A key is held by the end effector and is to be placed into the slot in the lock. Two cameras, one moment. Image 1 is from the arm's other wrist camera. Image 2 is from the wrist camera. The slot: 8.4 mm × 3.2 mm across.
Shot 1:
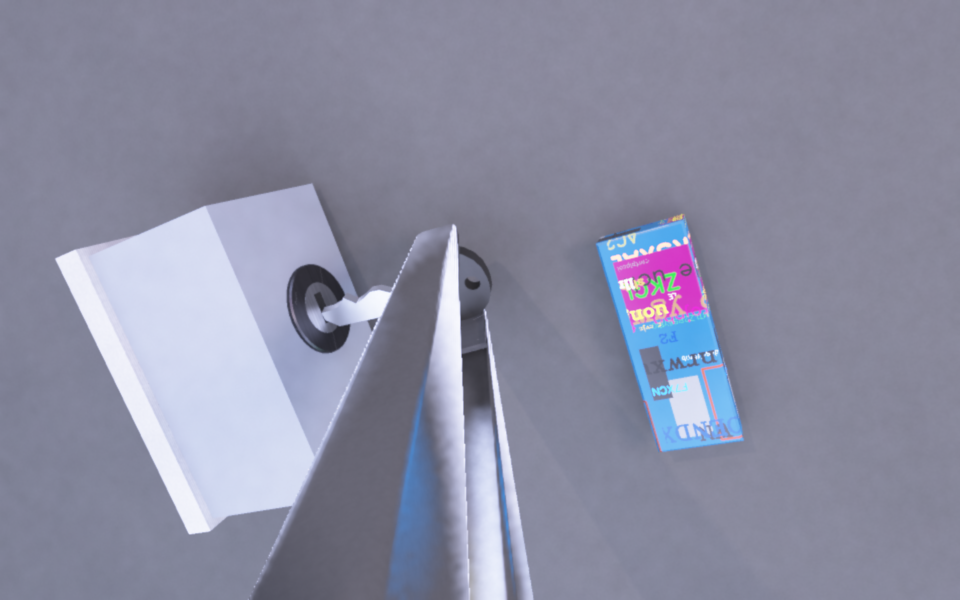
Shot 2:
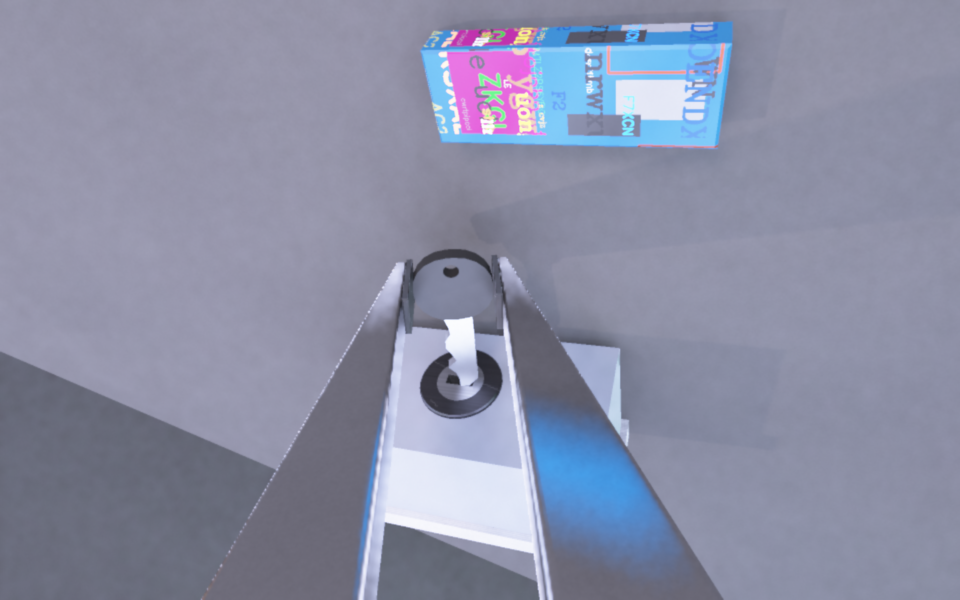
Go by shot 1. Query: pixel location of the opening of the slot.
(322, 307)

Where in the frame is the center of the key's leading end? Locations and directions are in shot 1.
(325, 313)

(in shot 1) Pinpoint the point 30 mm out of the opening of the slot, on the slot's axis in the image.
(417, 278)

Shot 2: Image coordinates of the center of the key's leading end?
(465, 382)

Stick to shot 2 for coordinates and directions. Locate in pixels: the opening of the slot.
(460, 380)

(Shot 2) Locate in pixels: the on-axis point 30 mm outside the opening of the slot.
(438, 311)

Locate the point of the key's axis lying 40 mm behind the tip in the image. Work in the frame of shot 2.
(451, 274)

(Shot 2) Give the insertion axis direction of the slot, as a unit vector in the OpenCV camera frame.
[0.17, 0.69, 0.71]

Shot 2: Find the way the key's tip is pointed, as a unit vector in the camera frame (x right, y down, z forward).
[0.07, 0.75, 0.65]

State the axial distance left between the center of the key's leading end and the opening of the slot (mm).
0.3 mm

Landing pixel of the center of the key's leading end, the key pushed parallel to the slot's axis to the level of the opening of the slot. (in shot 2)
(465, 382)

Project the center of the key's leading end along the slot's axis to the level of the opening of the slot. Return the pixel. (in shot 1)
(324, 313)

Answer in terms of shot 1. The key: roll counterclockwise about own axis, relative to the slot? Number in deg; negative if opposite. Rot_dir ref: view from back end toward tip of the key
19

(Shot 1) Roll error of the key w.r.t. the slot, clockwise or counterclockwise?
counterclockwise

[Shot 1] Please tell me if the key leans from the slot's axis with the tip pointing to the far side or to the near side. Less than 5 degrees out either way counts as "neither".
near side

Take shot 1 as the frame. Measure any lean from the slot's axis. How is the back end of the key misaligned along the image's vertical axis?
Tilted down

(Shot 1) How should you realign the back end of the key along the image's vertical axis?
Tilt it up

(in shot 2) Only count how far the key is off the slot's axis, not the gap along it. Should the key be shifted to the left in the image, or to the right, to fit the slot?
It should be shifted to the left.
